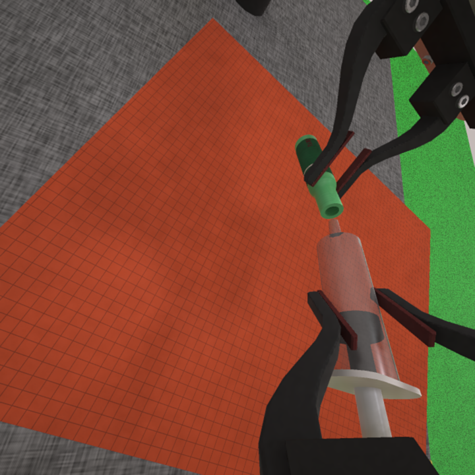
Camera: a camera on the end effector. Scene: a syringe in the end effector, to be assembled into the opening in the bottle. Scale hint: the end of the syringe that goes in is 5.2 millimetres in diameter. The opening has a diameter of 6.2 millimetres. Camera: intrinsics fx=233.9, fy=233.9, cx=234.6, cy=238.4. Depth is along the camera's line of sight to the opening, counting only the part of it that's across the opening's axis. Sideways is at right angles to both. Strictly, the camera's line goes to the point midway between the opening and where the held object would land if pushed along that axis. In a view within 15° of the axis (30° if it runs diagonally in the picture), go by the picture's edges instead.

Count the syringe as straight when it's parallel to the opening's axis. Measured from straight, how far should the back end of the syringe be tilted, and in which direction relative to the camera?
4°, away from the camera
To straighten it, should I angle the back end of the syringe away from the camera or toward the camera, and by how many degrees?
Away from the camera, 4 degrees
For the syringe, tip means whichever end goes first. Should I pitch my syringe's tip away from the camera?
No.
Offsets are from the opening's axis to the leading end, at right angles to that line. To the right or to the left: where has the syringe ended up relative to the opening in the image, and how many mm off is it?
To the left, 1.1 mm
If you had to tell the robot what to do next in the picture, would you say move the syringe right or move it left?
I'd say move it right.
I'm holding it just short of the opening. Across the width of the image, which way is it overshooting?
To the left.
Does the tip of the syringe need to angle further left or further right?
Further left
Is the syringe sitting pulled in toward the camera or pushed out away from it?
Pushed out away from the camera, 4.6 mm.
